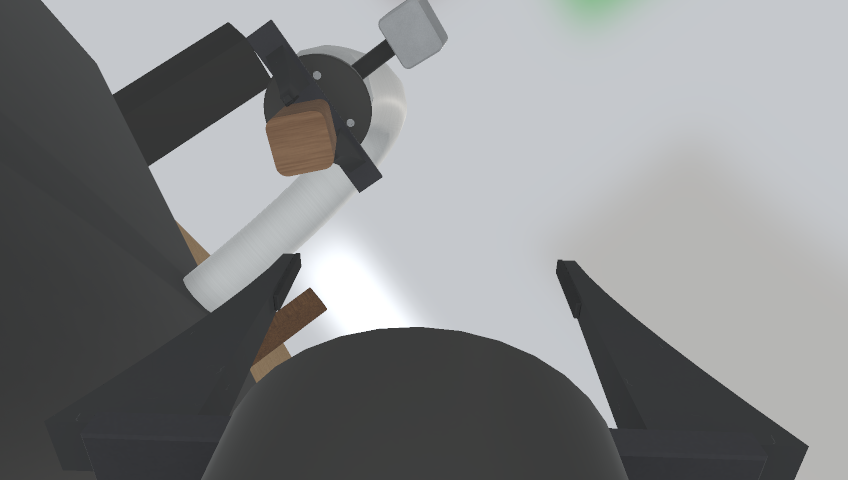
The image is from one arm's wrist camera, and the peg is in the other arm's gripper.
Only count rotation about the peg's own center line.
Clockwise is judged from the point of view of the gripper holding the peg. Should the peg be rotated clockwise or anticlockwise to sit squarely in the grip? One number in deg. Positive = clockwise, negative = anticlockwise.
+23
